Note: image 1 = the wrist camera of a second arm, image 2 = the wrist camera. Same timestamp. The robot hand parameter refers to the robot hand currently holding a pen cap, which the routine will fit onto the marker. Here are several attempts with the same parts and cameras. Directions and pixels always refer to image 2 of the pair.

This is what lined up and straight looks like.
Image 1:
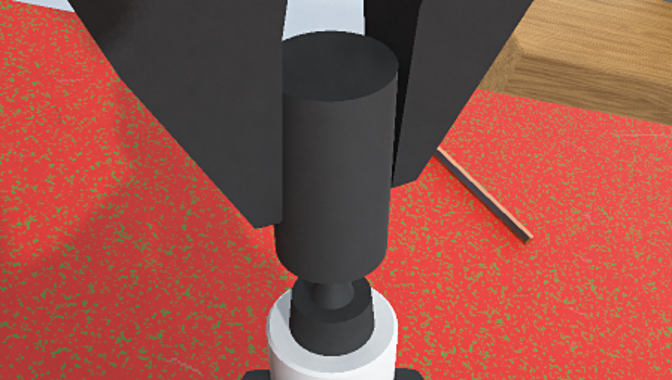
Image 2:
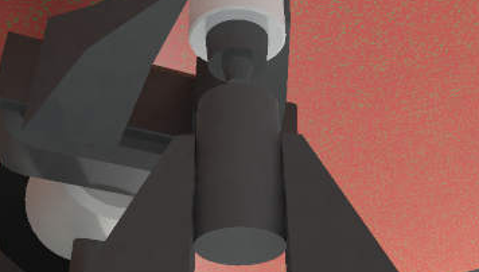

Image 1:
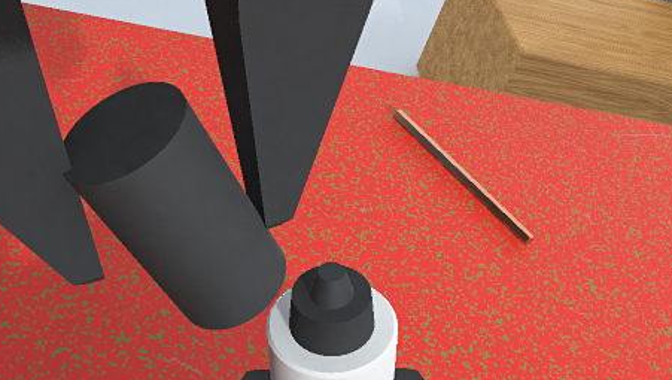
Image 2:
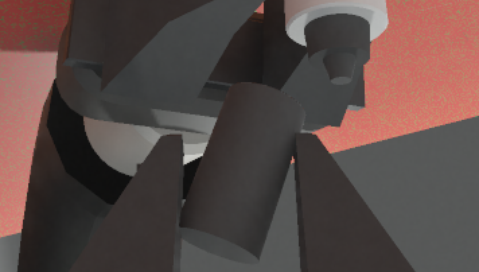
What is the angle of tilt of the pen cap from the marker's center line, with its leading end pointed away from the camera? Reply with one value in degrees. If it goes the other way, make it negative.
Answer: 5
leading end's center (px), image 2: [267, 102]
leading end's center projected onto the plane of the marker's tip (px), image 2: [266, 81]

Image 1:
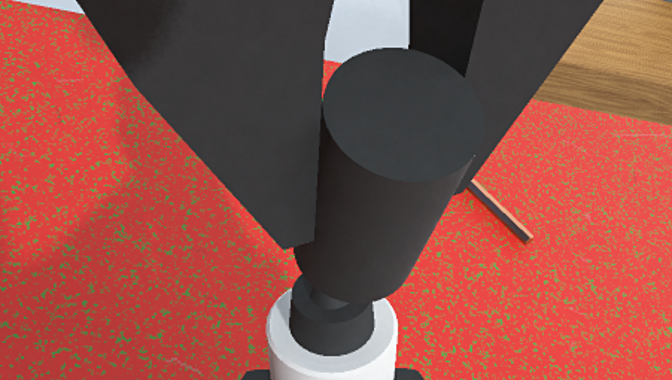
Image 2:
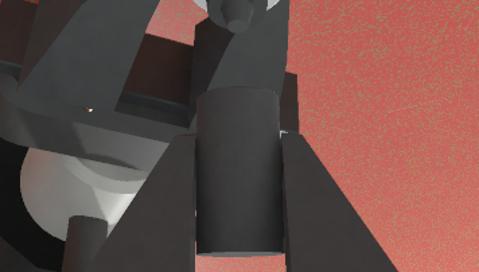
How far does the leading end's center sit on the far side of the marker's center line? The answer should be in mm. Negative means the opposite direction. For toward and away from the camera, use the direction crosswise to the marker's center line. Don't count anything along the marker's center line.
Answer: 8.2
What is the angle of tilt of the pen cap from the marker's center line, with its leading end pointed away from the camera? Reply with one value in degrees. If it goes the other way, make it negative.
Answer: -21
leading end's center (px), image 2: [237, 97]
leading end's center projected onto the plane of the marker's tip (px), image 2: [236, 51]

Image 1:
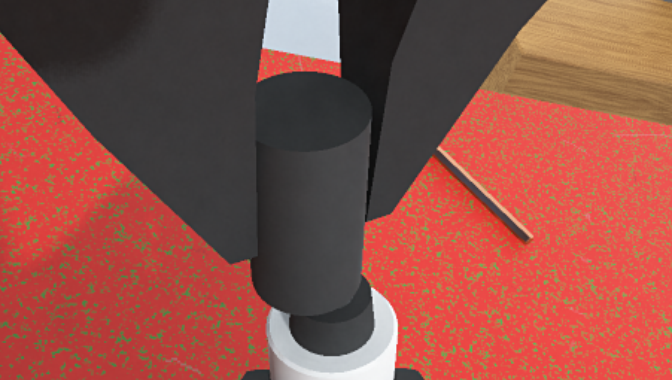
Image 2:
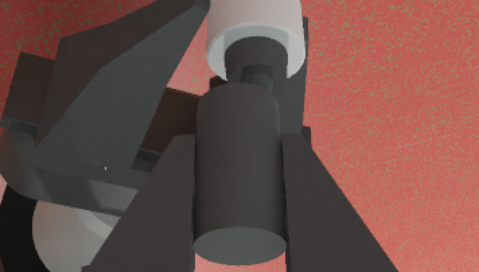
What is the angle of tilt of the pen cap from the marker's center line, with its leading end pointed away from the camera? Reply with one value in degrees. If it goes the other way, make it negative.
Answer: -3
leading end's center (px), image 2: [237, 105]
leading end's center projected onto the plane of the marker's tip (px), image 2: [237, 101]
